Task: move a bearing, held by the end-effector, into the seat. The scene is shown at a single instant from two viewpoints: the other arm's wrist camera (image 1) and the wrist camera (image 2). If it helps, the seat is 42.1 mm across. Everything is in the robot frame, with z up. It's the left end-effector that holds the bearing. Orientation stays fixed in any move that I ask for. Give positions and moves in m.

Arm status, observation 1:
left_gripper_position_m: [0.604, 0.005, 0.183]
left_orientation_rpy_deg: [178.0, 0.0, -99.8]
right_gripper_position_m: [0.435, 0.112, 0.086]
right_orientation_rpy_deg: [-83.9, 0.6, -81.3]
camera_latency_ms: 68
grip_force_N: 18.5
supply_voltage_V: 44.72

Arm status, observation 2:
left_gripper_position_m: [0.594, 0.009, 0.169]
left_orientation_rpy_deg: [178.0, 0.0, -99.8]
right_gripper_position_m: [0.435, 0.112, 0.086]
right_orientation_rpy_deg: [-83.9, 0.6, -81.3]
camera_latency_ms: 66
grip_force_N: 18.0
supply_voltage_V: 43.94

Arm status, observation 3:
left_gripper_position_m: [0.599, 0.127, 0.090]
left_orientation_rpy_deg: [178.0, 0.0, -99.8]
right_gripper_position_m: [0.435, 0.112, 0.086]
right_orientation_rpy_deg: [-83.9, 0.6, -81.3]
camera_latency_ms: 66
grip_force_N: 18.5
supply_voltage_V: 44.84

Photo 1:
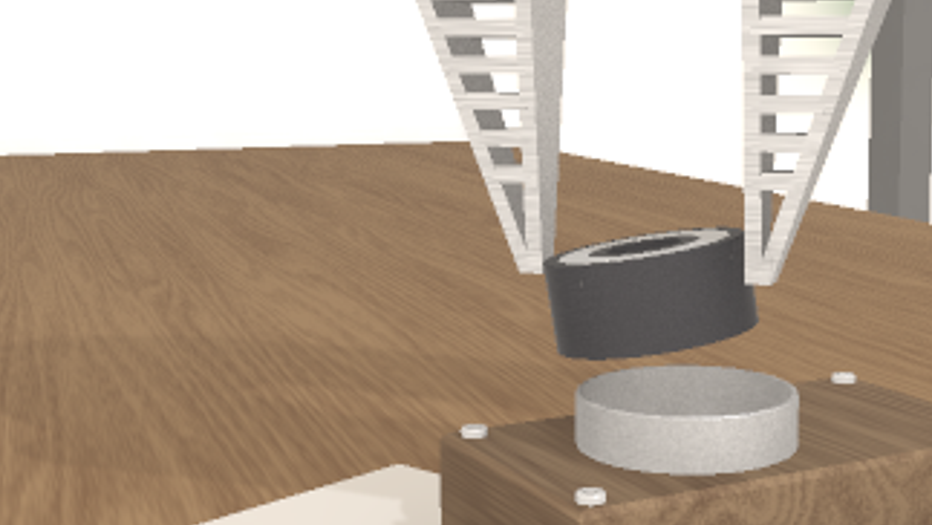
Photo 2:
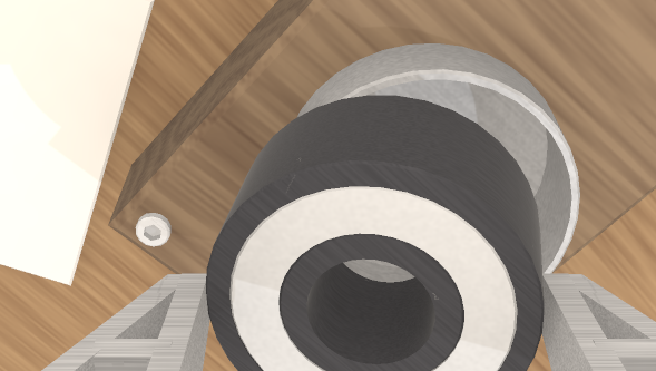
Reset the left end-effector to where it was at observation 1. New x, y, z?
[0.604, 0.005, 0.183]
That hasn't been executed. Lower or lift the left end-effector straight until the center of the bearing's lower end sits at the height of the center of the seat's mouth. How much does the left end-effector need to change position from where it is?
[0.000, 0.000, -0.010]
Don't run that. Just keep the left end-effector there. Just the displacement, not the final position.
[0.000, 0.000, 0.000]
